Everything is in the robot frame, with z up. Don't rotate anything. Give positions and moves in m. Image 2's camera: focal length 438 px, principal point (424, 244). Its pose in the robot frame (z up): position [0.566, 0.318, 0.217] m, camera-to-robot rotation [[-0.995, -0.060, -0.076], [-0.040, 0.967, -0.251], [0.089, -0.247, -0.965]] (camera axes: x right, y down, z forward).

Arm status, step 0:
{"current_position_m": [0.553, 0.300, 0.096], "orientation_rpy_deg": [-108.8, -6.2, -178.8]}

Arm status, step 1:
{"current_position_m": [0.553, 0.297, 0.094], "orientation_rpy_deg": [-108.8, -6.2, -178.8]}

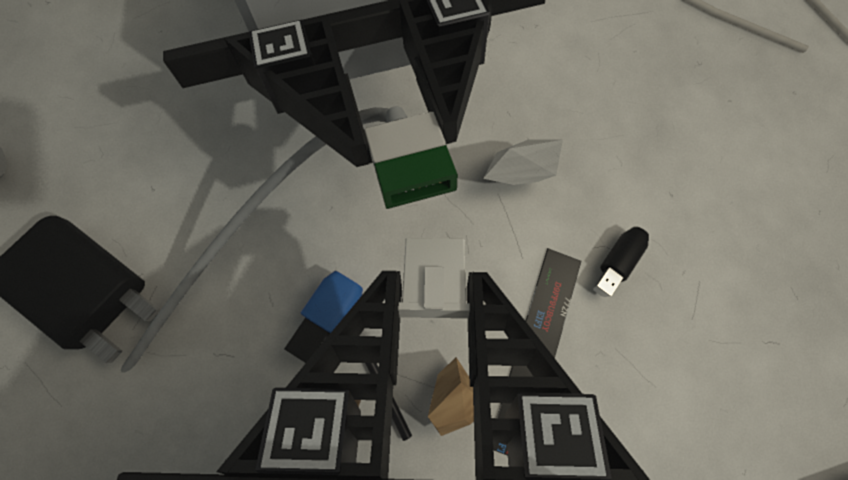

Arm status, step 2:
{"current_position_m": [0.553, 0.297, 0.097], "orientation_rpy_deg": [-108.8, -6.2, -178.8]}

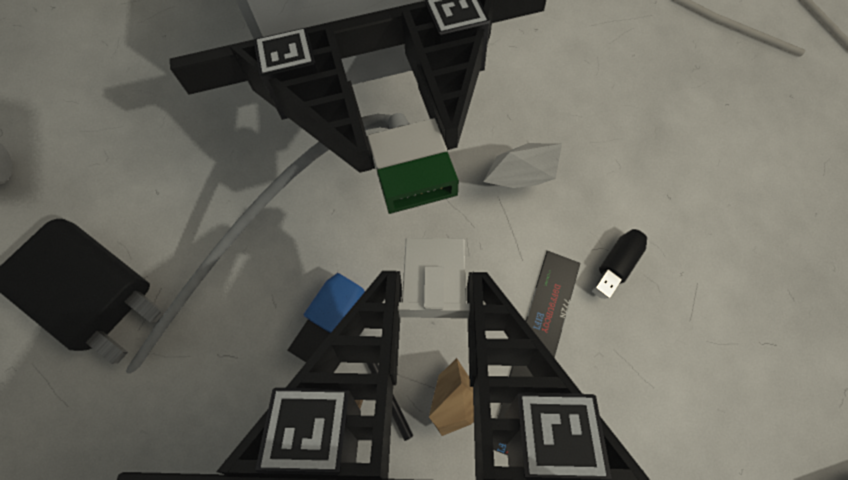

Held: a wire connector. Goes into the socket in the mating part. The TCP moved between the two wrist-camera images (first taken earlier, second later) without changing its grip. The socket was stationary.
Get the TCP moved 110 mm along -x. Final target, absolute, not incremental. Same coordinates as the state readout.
[0.443, 0.297, 0.097]

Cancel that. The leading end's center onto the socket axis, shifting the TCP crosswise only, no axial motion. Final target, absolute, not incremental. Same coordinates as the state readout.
[0.554, 0.295, 0.106]
